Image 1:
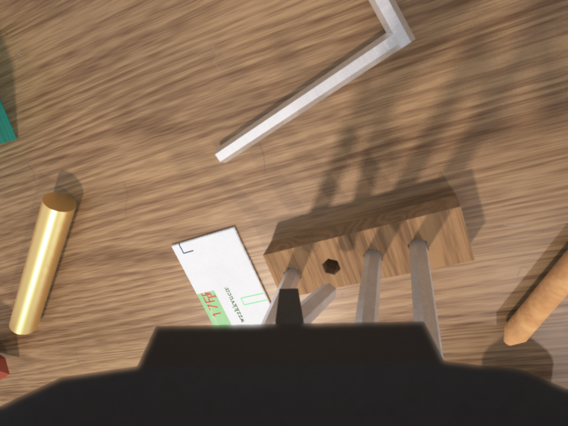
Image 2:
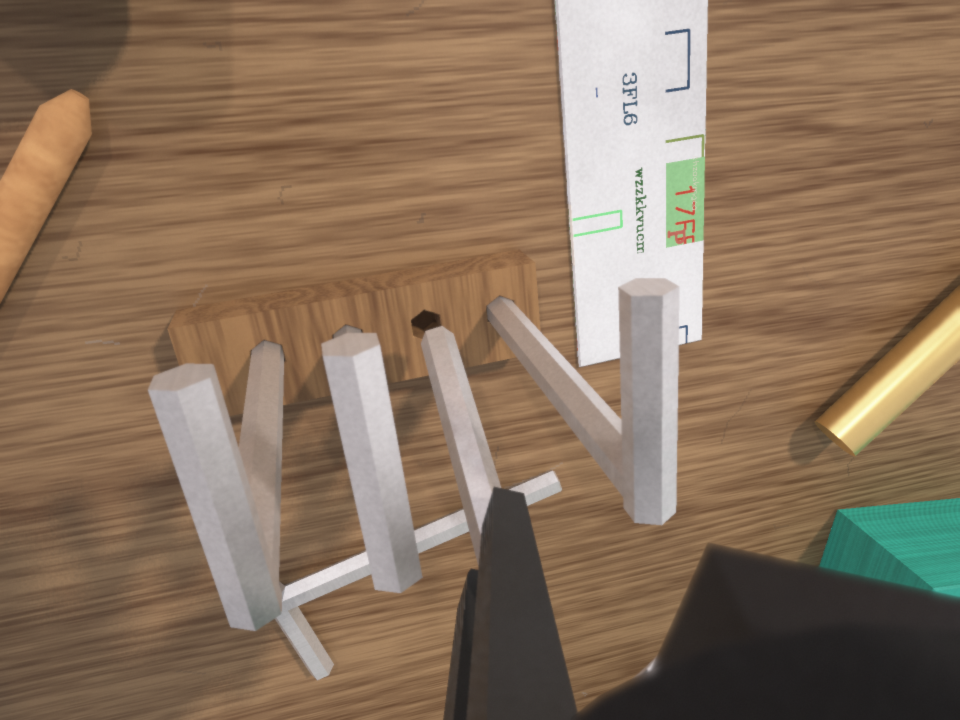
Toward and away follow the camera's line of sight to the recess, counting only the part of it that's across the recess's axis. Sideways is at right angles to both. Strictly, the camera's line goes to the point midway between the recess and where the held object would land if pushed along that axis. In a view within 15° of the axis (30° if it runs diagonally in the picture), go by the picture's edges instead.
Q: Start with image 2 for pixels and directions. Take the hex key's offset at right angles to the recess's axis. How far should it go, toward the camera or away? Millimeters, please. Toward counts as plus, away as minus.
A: -2.4 mm
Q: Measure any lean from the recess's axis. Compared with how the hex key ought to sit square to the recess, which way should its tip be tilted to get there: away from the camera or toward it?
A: Away from the camera
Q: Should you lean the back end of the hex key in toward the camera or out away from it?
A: toward
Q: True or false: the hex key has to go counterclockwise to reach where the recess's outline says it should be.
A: True.
